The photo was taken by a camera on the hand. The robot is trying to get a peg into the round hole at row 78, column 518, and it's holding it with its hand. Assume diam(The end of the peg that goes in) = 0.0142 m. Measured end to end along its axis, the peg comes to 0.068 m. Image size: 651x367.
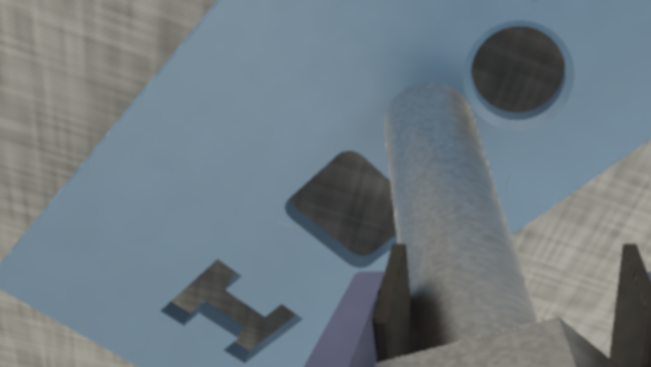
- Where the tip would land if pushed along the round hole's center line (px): (431, 108)
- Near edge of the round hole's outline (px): (522, 29)

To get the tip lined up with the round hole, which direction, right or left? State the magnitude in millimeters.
Right, 13.7 mm

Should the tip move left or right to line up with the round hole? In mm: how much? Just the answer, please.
Right, 13.7 mm
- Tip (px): (429, 126)
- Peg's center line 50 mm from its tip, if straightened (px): (397, 354)

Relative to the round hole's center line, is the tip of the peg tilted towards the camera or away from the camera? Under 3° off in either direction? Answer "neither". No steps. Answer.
neither
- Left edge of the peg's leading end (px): (383, 127)
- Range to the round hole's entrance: 11.5 cm

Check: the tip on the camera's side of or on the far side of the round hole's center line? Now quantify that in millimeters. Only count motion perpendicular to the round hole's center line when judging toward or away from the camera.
Far side, 5.8 mm

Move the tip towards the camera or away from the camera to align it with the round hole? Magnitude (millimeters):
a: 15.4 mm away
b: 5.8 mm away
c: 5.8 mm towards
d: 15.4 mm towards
c

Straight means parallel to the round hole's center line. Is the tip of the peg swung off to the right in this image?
No.
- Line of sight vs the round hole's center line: 23.5°
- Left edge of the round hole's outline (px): (470, 75)
